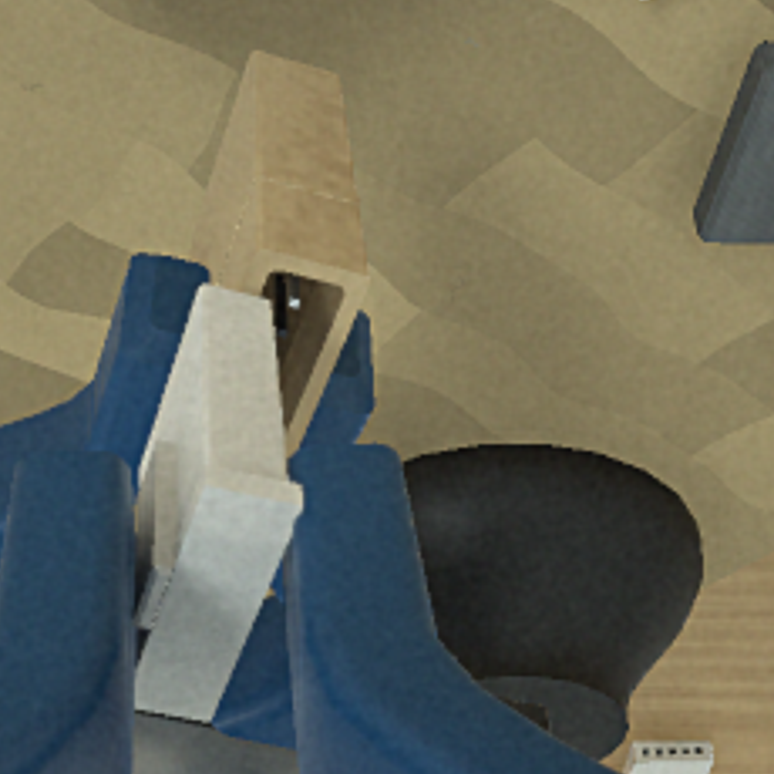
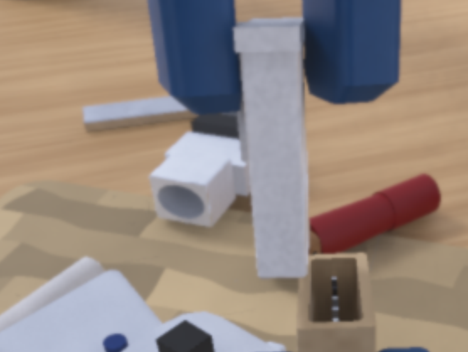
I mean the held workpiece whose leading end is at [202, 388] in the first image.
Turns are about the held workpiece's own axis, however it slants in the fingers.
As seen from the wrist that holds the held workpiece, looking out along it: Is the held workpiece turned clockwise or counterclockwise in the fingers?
clockwise

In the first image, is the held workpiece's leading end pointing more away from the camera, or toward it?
away

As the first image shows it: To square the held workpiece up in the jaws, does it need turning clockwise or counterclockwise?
counterclockwise

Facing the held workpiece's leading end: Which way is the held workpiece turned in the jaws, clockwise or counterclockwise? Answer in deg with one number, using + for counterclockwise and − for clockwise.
17
